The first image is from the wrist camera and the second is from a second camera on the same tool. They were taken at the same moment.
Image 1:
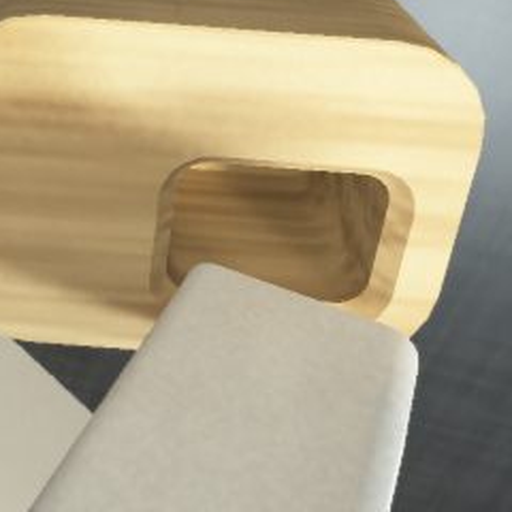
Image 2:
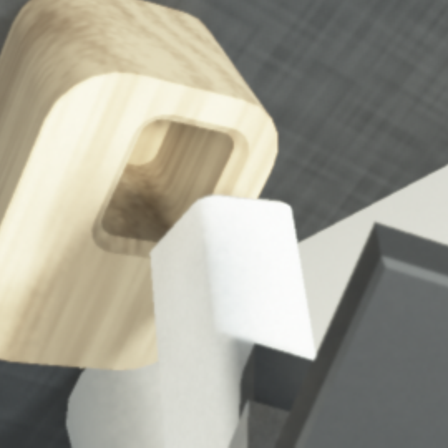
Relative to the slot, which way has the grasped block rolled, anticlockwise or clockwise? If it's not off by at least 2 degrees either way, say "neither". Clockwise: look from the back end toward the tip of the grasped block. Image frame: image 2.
anticlockwise

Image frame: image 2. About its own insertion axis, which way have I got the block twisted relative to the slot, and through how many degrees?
Counterclockwise, through 5 degrees.

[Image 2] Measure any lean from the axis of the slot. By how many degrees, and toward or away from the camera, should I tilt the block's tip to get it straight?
22 degrees, away from the camera.

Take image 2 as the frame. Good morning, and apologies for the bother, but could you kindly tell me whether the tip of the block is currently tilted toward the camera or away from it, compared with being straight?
Toward

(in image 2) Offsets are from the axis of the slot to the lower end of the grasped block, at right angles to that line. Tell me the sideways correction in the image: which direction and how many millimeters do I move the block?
Left, 4.0 mm

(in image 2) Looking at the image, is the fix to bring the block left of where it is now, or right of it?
The fix is to bring it left.

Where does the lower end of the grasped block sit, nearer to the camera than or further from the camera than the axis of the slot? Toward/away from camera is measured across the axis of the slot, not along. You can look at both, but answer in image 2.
further

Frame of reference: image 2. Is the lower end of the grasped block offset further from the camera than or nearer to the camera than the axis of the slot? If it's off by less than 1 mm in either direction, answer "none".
further

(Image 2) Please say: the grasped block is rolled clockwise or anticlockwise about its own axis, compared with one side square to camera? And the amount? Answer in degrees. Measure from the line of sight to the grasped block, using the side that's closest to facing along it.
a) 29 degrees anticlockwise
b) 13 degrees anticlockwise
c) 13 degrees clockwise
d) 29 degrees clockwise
d

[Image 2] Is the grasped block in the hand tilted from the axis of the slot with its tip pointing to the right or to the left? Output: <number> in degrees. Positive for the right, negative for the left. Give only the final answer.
+19

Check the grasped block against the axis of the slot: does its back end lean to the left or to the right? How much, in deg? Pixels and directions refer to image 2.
left, 19 degrees

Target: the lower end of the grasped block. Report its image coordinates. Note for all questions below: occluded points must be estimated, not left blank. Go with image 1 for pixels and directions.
(292, 355)

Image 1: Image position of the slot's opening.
(278, 247)

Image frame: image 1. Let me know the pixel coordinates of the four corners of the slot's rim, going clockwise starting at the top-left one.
(181, 170), (402, 187), (369, 318), (164, 302)

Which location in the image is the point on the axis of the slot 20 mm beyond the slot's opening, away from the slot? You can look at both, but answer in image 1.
(327, 404)

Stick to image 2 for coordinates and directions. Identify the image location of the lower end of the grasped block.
(218, 227)

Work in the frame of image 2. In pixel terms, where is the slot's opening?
(171, 190)

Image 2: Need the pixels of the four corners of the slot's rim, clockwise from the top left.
(151, 121), (244, 141), (190, 254), (97, 240)

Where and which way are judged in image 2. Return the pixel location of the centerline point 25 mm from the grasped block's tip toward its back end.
(237, 386)

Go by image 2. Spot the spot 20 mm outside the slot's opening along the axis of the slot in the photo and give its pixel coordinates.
(208, 266)

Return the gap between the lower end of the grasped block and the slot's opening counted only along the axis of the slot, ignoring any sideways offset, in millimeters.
9.5 mm

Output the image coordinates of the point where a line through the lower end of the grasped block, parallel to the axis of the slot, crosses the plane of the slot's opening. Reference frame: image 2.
(201, 194)

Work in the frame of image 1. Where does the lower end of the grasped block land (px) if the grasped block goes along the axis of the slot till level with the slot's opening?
(273, 287)
